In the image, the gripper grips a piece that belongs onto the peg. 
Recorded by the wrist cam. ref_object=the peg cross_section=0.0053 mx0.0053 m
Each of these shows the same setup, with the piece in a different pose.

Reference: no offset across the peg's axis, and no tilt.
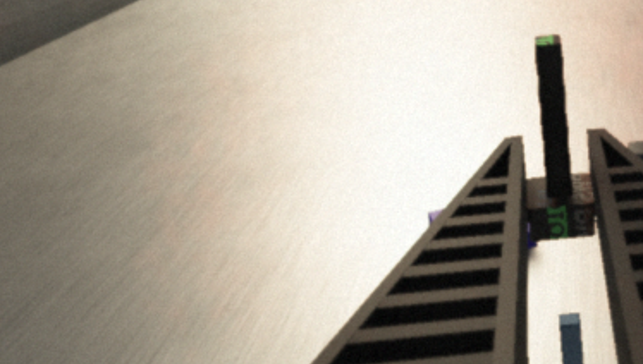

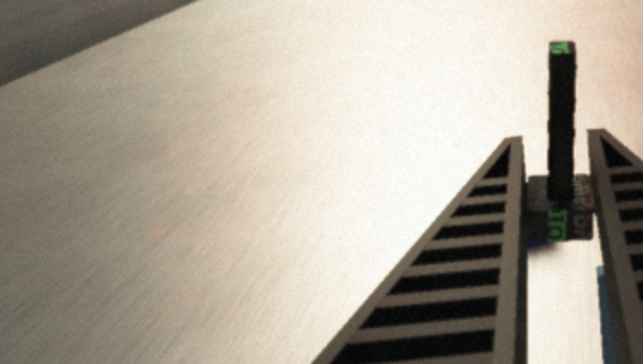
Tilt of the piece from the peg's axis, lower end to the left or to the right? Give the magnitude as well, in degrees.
Left, 5°
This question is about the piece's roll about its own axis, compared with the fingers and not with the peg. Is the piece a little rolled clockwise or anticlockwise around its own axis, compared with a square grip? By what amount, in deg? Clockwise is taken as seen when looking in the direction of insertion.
0°
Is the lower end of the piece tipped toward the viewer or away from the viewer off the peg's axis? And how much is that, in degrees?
Away, 8°
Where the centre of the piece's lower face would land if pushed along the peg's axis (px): (563, 272)

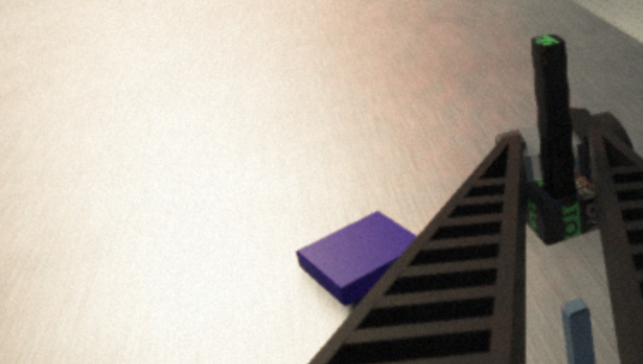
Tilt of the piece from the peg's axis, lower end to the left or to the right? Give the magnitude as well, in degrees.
Left, 2°
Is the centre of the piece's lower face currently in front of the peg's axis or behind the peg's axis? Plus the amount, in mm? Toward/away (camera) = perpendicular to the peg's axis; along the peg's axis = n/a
Behind, 1.5 mm
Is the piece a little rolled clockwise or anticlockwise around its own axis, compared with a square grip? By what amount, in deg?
Anticlockwise, 23°
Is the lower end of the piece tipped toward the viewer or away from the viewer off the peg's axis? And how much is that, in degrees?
Toward, 2°
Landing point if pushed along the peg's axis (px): (571, 301)

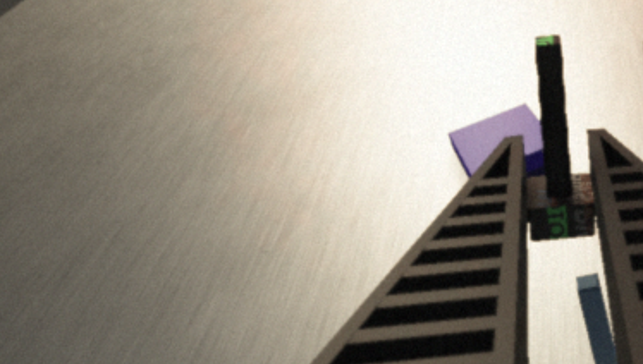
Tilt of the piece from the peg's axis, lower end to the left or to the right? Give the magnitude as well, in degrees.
Left, 8°
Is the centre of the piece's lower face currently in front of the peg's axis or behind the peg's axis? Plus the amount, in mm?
Behind, 6.3 mm
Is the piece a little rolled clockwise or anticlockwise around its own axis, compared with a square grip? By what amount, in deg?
0°
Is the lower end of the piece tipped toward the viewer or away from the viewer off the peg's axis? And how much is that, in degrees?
Toward, 10°
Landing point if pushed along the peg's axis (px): (572, 264)

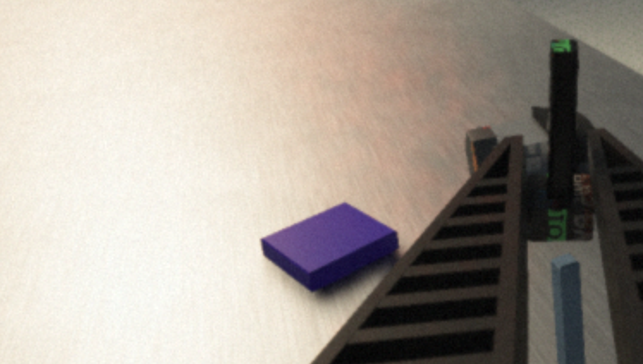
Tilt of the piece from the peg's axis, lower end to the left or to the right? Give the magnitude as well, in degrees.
Left, 5°
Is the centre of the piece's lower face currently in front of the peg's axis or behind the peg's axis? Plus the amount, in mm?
In front, 4.8 mm
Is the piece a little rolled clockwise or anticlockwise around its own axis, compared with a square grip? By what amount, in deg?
0°
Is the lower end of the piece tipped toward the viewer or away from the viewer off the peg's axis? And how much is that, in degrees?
Away, 5°
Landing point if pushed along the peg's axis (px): (562, 271)

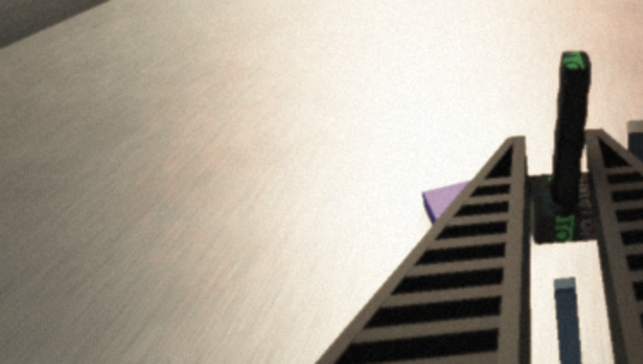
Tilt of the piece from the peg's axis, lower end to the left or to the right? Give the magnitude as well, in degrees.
Left, 7°
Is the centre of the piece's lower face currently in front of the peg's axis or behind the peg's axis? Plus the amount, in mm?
Behind, 8.0 mm
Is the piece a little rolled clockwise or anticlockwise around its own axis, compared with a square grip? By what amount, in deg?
Anticlockwise, 6°
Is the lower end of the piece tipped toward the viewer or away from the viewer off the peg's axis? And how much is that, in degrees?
Away, 12°
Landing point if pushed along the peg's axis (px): (564, 262)

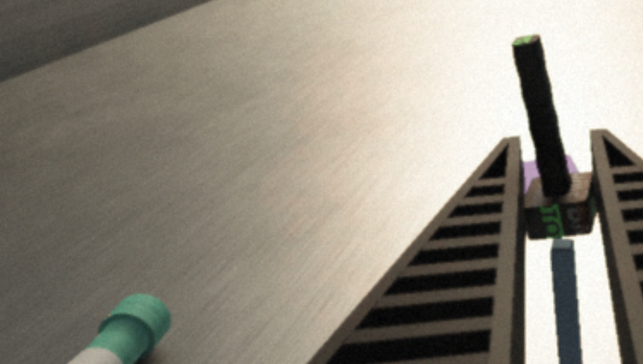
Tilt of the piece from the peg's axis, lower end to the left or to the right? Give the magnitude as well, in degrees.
Right, 7°
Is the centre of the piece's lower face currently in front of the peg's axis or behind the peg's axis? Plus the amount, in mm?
In front, 0.4 mm
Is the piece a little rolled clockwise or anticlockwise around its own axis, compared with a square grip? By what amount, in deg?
Clockwise, 11°
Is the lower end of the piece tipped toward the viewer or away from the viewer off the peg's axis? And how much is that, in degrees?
Toward, 1°
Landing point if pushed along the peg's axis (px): (566, 244)

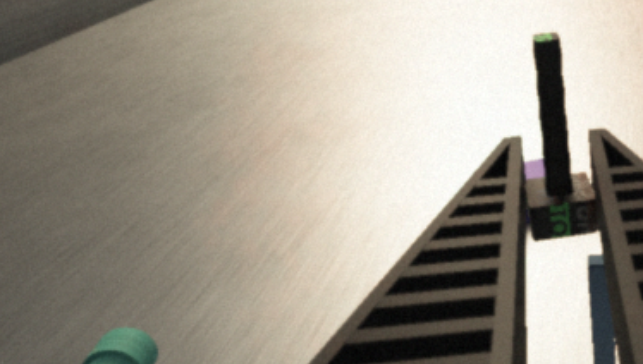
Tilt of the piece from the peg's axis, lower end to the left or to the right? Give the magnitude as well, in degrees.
0°
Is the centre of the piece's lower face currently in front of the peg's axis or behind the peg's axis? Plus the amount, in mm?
Behind, 3.4 mm
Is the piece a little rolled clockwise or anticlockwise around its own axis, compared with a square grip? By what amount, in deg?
Anticlockwise, 5°
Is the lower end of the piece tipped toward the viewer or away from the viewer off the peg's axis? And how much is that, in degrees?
Toward, 2°
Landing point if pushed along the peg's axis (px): (564, 253)
